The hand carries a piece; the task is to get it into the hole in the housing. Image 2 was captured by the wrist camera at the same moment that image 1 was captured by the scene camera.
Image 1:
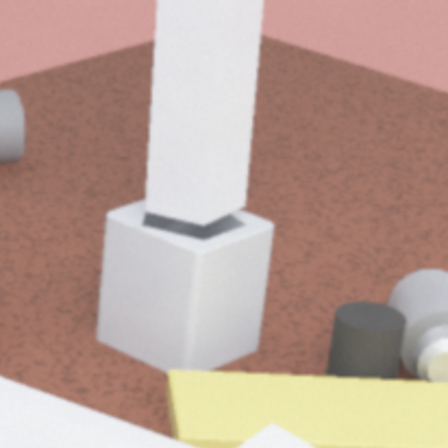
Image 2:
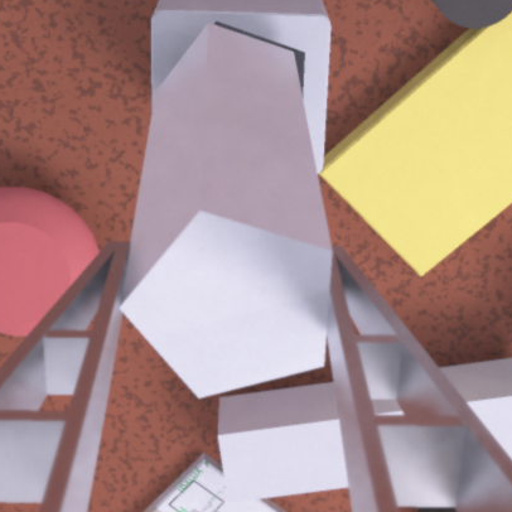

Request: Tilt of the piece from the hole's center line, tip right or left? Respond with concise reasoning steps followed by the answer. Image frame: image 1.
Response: Tip at (191, 201)
50 mm back along its center line: (203, 33)
If it were straight, that would be at (209, 30)
The difference has a component of 5.7 px left
At about 3.65 px/mm, that's 5.7 / 3.65 = 1.6 mm
Its tail end leans asin(1.6 / 50) = 2° that way, so its tip points right
=> right
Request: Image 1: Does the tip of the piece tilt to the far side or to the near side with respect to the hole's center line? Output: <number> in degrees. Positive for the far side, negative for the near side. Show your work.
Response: Tip at (191, 201)
50 mm back along its center line: (203, 33)
If it were straight, that would be at (209, 30)
The difference has a component of 3.9 px to the near side
At about 1.04 px/mm, that's 3.9 / 1.04 = 3.8 mm
Its tail end leans asin(3.8 / 50) = 4° that way, so its tip points to the far side
=> 4
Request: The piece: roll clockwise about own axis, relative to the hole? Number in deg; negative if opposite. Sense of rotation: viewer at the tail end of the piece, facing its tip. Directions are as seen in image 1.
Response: 0
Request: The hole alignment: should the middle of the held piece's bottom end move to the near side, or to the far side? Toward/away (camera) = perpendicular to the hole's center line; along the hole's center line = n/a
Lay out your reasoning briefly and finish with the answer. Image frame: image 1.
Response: Image 1: tip at (191, 201), hole at (190, 218)
Image 2: tip at (231, 93), hole at (239, 96)
Let g be the gap along the axis, d the offset away from image 1's camera, and s the offset to the right in image 1
s ≈ -0.2 mm
In image 1 it looks 4.9 mm out along the axis: 0.93 g + 0.37 d = 4.9
In image 2 it looks -0.6 mm out along the axis: 0.27 g - 0.76 d - 0.59 s = -0.6
Solving: g = 4.3 mm, d = 2.5 mm
=> near side
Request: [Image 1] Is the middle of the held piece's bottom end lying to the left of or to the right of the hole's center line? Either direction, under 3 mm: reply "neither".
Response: neither
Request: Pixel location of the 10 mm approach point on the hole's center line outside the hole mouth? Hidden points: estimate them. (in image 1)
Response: (193, 185)
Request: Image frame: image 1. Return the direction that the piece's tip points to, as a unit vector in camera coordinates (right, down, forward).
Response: [-0.03, 0.82, 0.57]
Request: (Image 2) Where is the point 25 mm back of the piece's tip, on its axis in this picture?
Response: (231, 140)
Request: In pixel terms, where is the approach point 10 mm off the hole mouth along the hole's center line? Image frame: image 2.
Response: (239, 109)
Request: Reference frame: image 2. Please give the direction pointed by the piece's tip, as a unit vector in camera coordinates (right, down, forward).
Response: [-0.03, -0.46, 0.89]
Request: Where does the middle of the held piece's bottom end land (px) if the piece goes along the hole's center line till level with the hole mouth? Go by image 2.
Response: (231, 87)
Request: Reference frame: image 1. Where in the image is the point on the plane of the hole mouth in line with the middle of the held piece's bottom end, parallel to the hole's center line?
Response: (189, 215)
